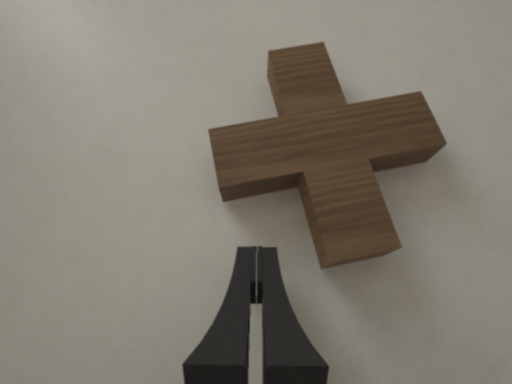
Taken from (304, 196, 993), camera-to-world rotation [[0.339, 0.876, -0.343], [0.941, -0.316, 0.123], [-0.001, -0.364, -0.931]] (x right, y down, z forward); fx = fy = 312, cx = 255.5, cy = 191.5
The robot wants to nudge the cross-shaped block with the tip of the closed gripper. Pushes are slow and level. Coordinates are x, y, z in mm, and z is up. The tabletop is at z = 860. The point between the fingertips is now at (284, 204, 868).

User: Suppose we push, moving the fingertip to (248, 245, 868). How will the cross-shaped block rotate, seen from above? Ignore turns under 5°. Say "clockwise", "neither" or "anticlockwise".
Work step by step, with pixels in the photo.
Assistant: The push goes from (256, 256) to (316, 150).
In the photo, it goes mostly up.
The center of mass is at (322, 146).
The push's line passes through the center of mass.
Pushing up, through the center of mass, slides it with almost no turn.
Answer: neither

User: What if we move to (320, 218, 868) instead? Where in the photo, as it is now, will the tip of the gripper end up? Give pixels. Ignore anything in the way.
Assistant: (327, 337)

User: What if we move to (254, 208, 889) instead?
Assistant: (241, 166)
